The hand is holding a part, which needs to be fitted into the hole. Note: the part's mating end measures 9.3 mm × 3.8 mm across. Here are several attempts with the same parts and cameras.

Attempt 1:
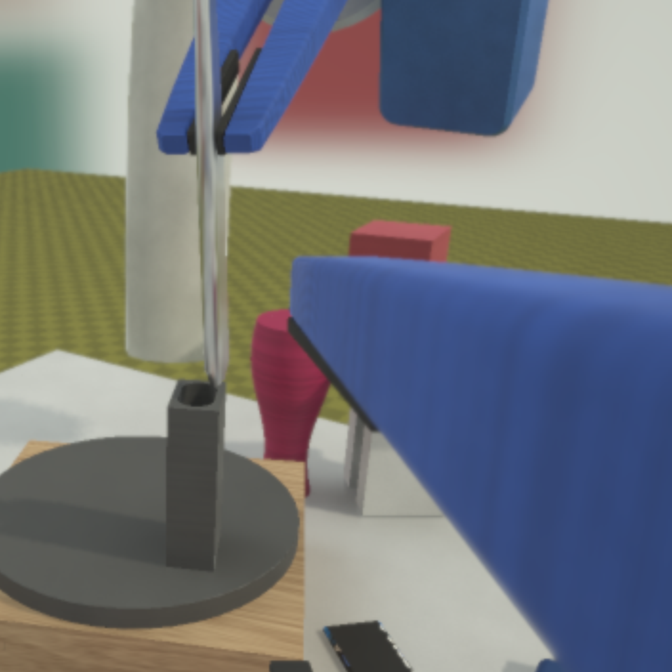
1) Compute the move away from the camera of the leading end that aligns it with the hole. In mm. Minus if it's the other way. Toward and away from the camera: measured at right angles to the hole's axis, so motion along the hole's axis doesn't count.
0.5
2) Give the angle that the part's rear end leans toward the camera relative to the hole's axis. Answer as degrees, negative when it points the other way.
-1
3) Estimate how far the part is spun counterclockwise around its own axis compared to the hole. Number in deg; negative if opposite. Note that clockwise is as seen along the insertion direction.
-10
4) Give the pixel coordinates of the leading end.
[217, 380]
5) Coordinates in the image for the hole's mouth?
[197, 394]

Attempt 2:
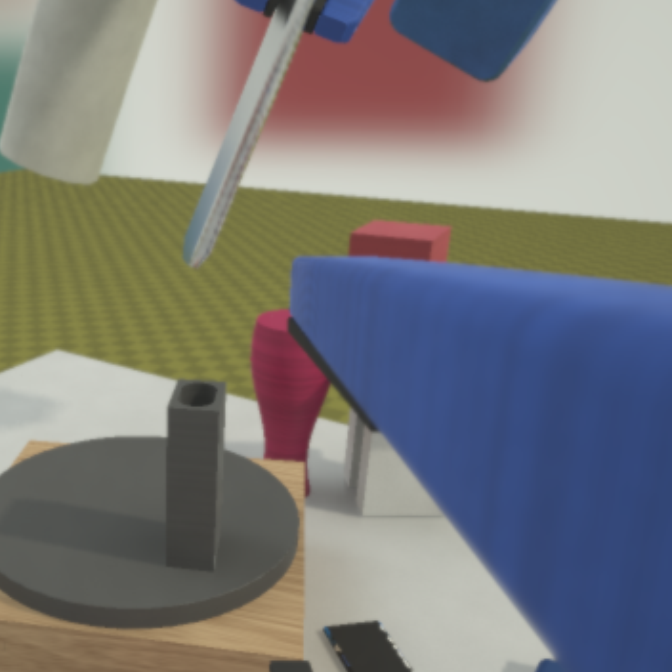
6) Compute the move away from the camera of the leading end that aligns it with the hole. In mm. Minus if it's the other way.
-1.4
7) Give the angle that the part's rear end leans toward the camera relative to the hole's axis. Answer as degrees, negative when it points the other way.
0
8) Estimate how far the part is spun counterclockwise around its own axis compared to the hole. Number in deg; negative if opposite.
28
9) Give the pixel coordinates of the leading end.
[190, 263]
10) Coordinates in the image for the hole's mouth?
[197, 394]

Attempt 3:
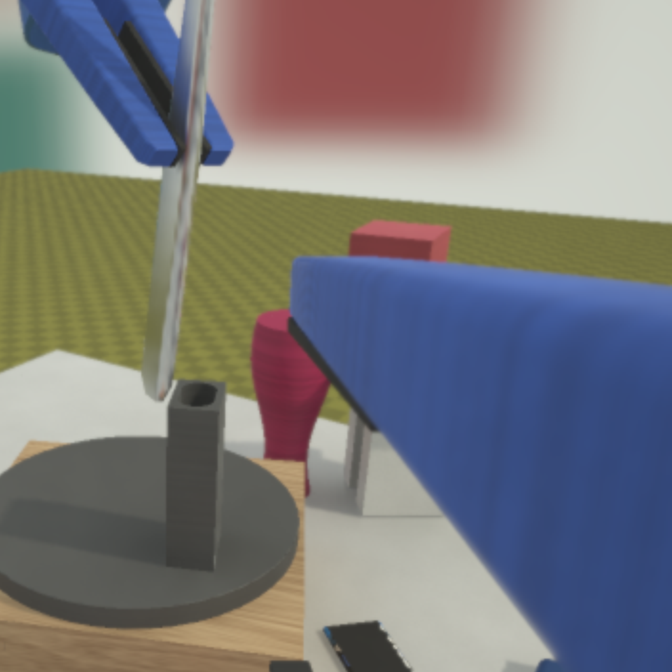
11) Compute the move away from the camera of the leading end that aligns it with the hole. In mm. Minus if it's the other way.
6.6
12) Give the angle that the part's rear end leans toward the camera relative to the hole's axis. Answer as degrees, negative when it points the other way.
1
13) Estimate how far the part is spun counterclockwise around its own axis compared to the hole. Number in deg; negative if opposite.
40
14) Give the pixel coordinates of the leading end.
[154, 396]
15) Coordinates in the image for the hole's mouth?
[197, 394]

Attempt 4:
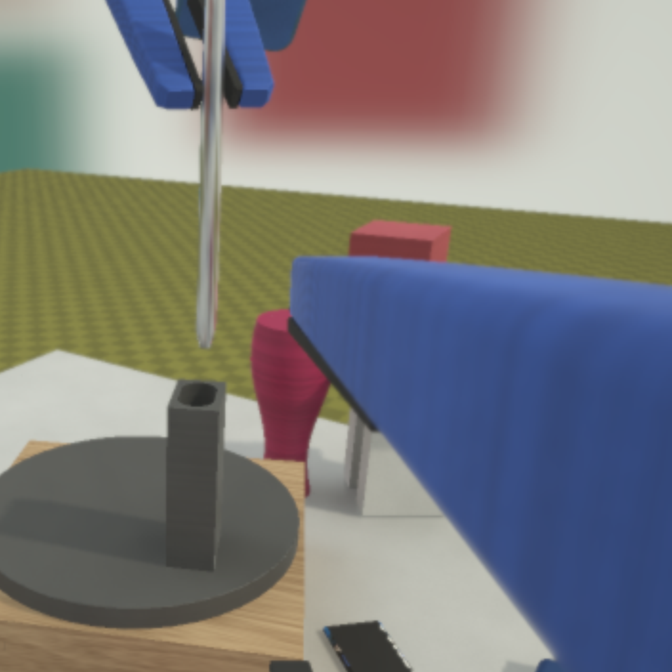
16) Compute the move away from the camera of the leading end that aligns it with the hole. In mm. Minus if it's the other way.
-0.8
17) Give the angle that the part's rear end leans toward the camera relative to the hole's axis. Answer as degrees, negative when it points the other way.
0
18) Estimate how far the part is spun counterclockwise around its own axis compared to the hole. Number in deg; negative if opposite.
0
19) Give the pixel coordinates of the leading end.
[205, 344]
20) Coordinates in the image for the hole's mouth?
[197, 394]

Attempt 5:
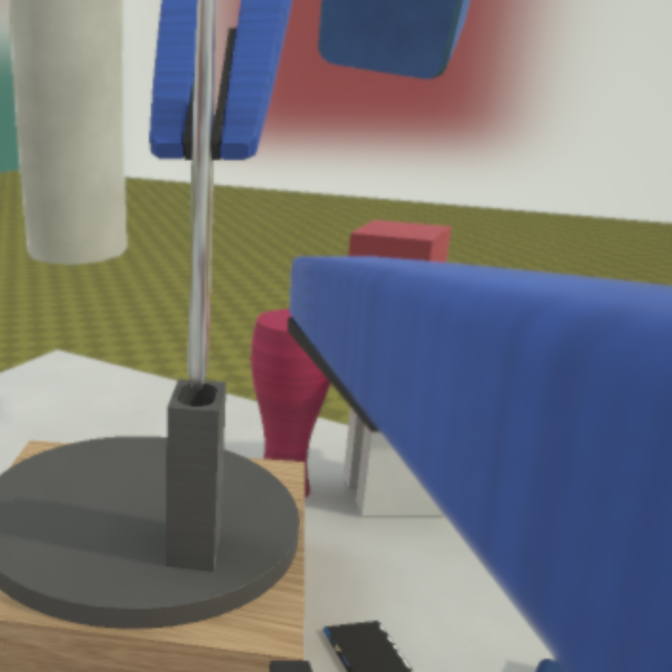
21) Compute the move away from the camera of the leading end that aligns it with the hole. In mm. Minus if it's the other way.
0.0
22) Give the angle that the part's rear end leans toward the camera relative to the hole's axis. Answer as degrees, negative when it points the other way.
0
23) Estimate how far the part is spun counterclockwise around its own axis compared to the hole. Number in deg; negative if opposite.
0
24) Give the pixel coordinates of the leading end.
[197, 385]
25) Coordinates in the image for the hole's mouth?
[197, 394]

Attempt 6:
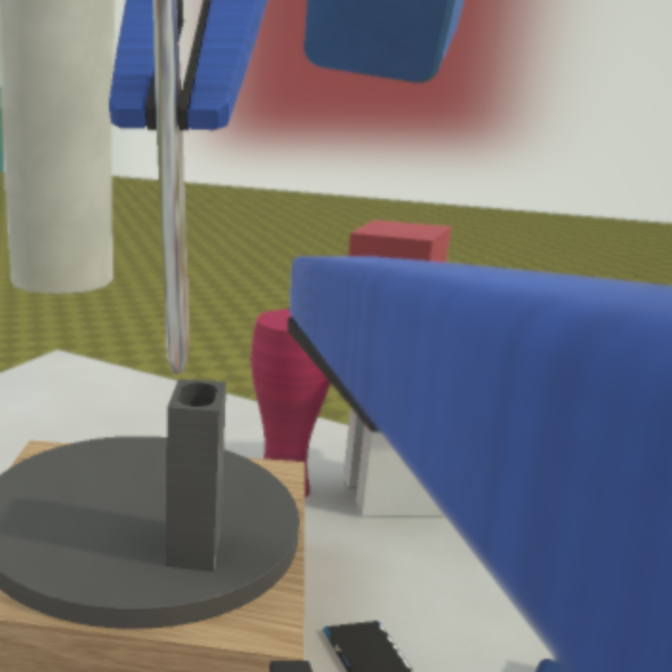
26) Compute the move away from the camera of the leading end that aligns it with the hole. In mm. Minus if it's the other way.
8.8
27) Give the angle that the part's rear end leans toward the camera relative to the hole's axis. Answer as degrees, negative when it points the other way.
7
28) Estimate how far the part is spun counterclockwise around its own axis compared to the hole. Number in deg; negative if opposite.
0
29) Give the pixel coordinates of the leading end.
[179, 367]
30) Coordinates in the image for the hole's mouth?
[197, 394]

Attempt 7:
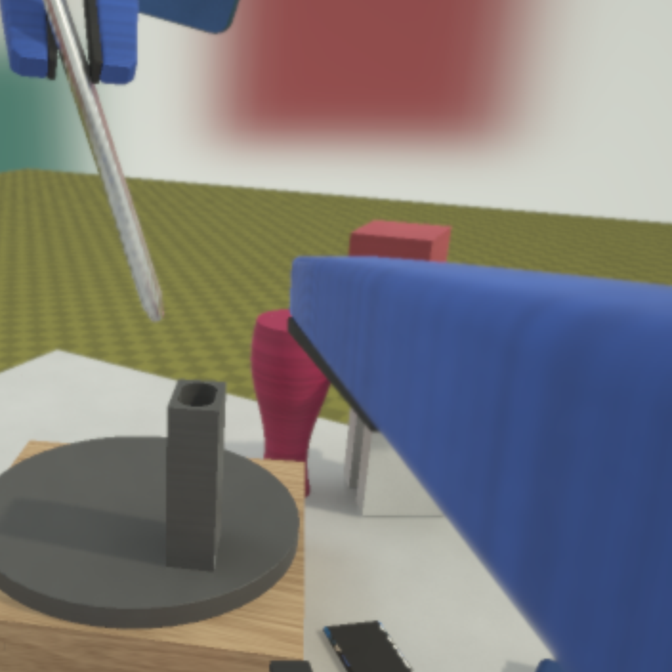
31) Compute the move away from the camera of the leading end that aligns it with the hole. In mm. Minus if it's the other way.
3.9
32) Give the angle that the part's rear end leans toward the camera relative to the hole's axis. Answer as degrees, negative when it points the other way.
-3
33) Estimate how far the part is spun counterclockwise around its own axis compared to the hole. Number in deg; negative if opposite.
5
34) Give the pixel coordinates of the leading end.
[158, 317]
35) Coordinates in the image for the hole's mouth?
[197, 394]

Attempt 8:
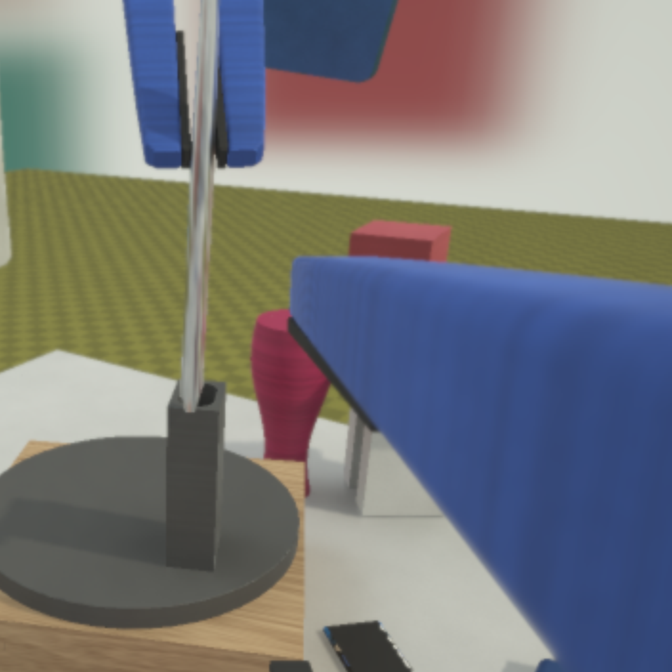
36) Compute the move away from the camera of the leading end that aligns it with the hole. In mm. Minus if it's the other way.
10.9
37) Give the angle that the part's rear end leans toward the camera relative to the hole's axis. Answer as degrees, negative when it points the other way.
-4
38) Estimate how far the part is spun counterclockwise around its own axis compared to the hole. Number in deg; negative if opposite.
-1
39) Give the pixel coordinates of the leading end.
[190, 408]
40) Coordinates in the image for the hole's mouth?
[197, 394]
